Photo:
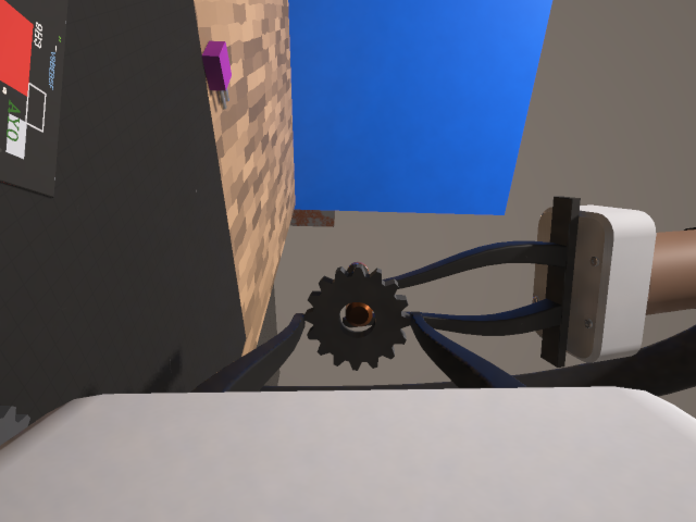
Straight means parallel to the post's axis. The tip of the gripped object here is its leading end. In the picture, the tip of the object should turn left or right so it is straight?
left
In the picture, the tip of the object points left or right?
right
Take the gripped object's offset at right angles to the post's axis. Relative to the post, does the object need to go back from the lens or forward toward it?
Back from the lens, 4.7 mm.
